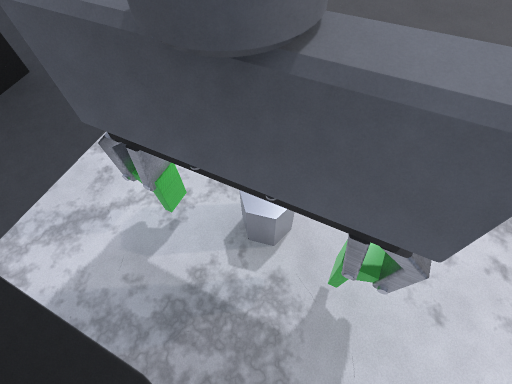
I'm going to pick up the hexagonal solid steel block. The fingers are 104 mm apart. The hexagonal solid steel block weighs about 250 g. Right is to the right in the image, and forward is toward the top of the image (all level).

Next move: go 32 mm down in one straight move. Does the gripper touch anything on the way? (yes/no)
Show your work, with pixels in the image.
Path of the gripper's tip: (249, 233) to (251, 252)
Height above the table: 23 mm to -9 mm
After 23 mm, a finger hits the table at (180, 228).
Answer: yes
